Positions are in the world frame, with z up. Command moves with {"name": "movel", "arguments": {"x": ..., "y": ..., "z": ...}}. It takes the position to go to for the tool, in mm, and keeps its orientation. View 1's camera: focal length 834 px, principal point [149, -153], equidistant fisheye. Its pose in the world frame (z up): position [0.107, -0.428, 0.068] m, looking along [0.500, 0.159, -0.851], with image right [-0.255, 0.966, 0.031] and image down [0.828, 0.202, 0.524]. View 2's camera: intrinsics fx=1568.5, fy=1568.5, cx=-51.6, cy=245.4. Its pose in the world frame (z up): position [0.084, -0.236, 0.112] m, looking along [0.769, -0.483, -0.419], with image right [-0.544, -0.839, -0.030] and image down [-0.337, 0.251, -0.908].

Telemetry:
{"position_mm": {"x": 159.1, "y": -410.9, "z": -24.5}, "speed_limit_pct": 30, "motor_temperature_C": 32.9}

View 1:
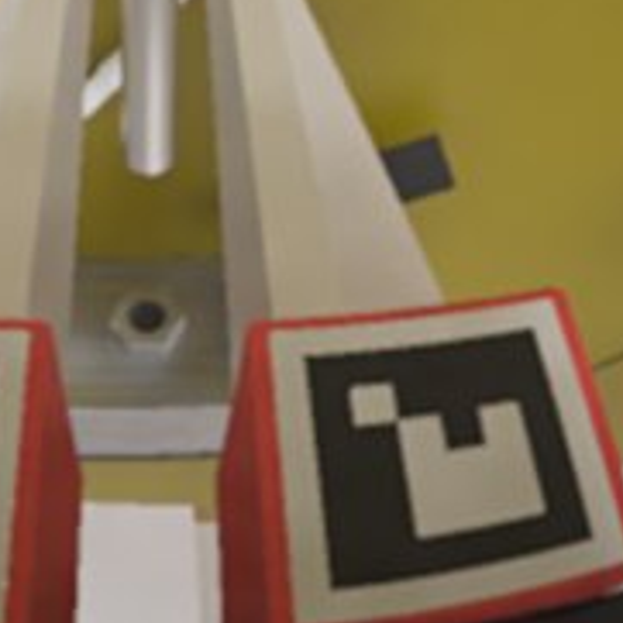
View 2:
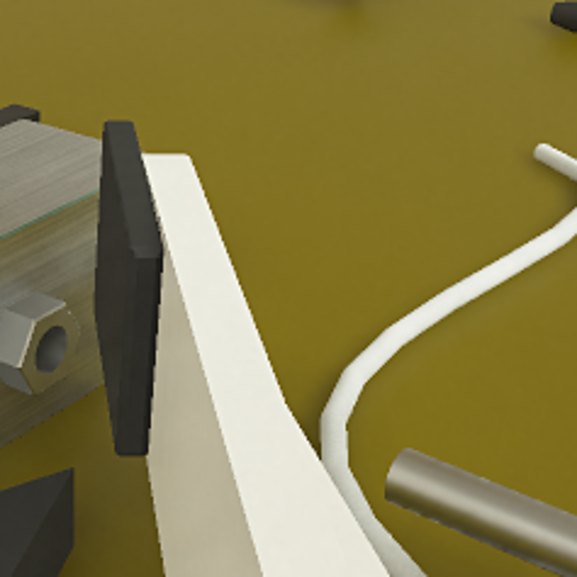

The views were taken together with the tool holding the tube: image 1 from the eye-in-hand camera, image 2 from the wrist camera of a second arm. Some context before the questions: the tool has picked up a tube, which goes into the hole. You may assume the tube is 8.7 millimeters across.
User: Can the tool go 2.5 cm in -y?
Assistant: {"name": "movel", "arguments": {"x": 159.1, "y": -435.9, "z": -24.5}}

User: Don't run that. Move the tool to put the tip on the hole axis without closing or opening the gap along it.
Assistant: {"name": "movel", "arguments": {"x": 159.1, "y": -410.9, "z": -26.5}}
